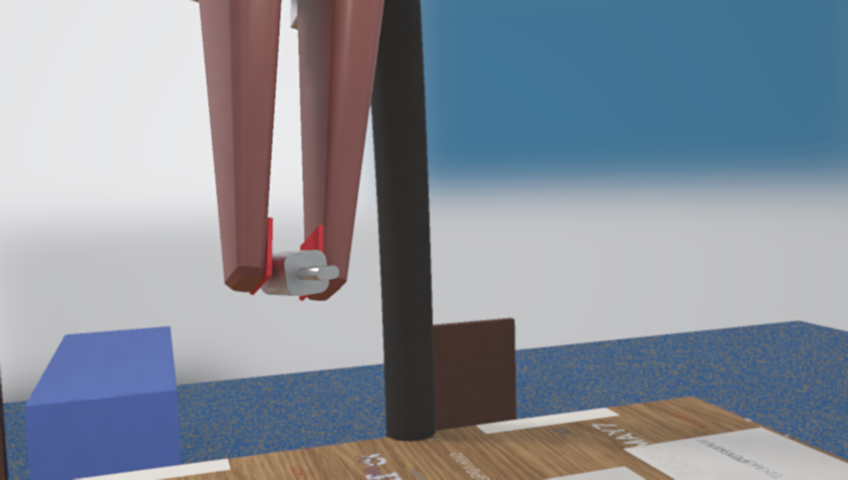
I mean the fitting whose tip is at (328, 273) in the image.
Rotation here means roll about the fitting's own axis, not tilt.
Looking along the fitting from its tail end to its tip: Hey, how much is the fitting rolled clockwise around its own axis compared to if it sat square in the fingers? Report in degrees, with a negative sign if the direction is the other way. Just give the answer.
15.3
